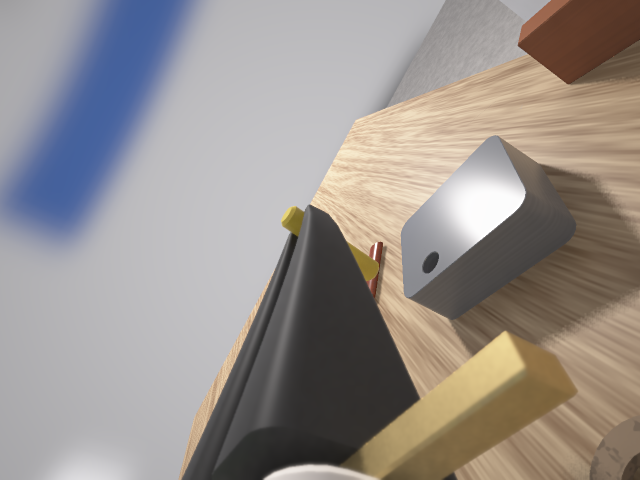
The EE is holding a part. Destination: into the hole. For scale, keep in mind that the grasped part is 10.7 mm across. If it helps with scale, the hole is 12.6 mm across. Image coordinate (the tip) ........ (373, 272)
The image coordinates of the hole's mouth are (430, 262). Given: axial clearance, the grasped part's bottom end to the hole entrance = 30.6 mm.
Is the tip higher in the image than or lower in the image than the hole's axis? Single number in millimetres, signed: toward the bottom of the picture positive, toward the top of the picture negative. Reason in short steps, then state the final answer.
Tip at (373, 272), hole at (430, 262)
Gap along the axis ≈ 30.6 mm
Pushed straight in, it lands at (424, 298)
Its miss has a component of 34.9 px toward the bottom of the picture
Scale that way ≈ 1.95 px/mm
Offset = 34.9 / 1.95 = 17.9 mm
=> +17.9

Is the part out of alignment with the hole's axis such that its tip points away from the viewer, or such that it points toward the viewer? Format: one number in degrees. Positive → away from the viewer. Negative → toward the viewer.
+6

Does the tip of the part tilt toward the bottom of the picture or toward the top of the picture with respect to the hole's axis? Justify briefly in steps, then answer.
Tip at (373, 272)
50 mm back along its center line: (288, 215)
If it were straight, that would be at (280, 225)
The difference has a component of 12.3 px toward the top of the picture
At about 2.26 px/mm, that's 12.3 / 2.26 = 5.4 mm
Its tail end leans asin(5.4 / 50) = 6° that way, so its tip points toward the bottom of the picture
=> down

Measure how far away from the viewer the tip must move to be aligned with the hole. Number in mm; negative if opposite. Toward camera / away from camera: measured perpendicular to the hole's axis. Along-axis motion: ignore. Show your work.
Tip at (373, 272), hole at (430, 262)
Gap along the axis ≈ 30.6 mm
Pushed straight in, it lands at (424, 298)
Its miss has a component of 12.0 px toward the viewer
Scale that way ≈ 1.03 px/mm
Offset = 12.0 / 1.03 = 11.7 mm
=> +11.7
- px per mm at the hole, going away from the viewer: 1.0
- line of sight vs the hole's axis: 60°
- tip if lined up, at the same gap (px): (382, 236)
